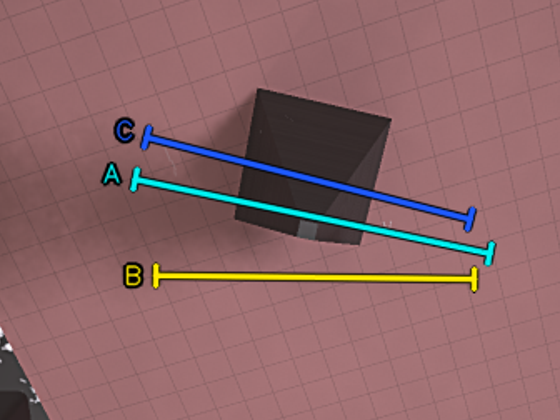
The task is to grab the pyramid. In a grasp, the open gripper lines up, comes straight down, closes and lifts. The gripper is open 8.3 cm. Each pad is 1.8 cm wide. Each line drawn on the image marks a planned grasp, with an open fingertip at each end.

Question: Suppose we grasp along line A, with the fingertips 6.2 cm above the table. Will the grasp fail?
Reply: No
